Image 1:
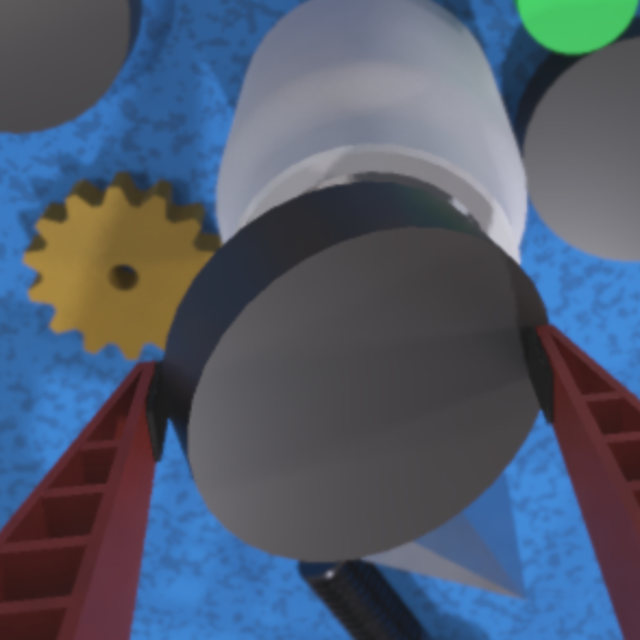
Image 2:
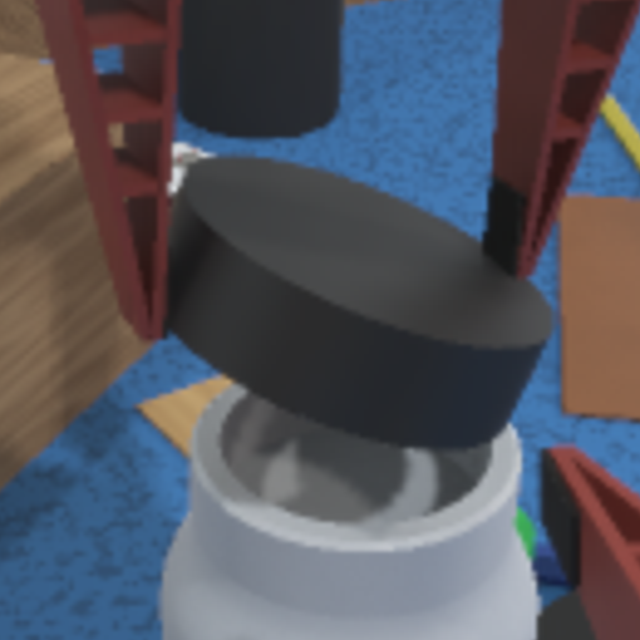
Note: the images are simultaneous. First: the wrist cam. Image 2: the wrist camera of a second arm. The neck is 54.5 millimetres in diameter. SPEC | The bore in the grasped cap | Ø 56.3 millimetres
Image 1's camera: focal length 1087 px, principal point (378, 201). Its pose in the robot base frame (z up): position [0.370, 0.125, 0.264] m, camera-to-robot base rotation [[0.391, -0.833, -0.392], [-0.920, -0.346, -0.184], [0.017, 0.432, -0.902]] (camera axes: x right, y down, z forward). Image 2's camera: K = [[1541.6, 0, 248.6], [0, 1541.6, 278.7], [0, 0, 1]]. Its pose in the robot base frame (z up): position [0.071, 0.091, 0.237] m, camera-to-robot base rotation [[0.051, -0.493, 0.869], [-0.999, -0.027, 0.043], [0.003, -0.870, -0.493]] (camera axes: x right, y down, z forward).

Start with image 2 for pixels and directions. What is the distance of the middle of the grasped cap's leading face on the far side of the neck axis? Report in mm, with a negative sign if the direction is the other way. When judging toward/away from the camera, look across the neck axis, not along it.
-3

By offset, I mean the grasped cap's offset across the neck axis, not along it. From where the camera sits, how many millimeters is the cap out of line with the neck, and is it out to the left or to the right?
5 mm, to the left

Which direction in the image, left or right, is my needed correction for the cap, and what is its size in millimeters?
Right, 5 mm

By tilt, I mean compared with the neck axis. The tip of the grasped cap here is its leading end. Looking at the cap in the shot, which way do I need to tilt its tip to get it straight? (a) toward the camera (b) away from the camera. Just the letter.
b

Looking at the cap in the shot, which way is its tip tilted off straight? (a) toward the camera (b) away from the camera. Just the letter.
a

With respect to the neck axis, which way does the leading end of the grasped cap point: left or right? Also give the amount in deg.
19.6 degrees left

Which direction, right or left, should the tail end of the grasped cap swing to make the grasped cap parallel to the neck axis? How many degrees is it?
19.6 degrees left
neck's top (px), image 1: (374, 281)
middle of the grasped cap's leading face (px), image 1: (341, 346)
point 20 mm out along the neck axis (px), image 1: (375, 340)
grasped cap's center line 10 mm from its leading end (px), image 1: (363, 378)
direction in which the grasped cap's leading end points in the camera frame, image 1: [-0.38, -0.40, 0.83]
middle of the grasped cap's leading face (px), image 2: (328, 341)
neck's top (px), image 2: (355, 439)
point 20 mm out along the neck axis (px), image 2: (359, 335)
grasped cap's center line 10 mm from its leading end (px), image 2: (352, 286)
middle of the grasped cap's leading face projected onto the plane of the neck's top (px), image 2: (324, 448)
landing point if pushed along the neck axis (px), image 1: (343, 285)
